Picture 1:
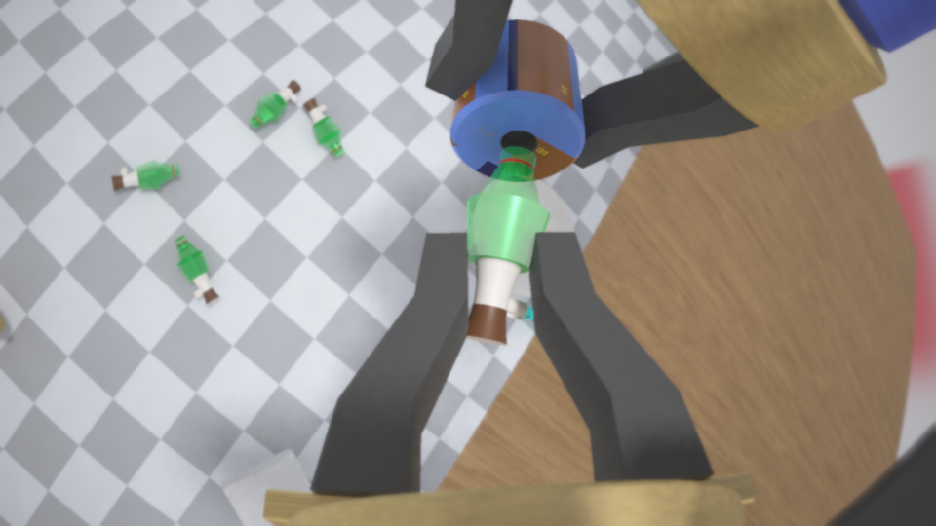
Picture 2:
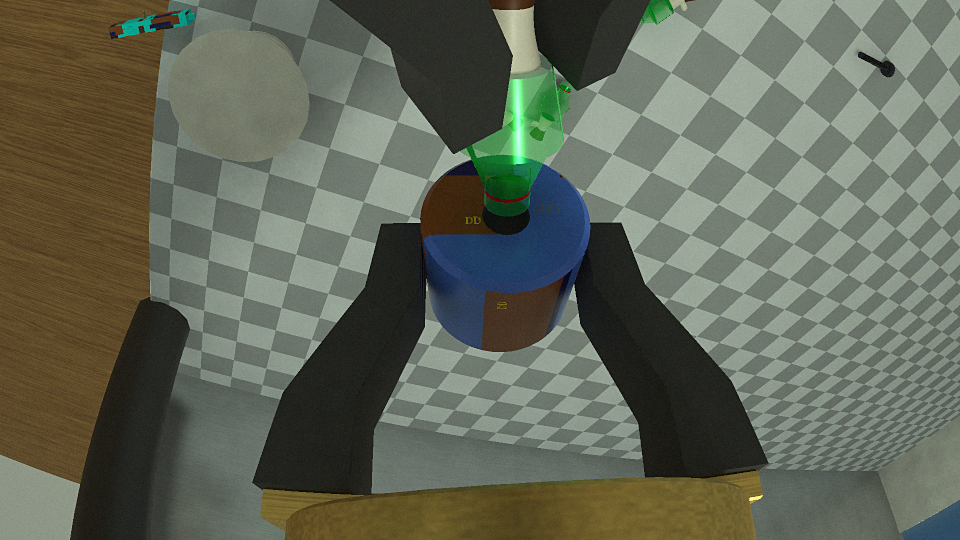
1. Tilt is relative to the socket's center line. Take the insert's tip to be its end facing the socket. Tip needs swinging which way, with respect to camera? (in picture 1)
Away from the camera.

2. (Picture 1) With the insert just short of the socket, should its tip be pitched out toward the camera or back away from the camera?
Back away from the camera

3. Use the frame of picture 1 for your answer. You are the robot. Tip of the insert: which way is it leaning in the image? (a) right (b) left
a

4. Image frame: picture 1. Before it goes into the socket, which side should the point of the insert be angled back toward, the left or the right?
It should be angled back toward the left.

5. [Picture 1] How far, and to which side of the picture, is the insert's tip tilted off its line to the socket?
9° to the right
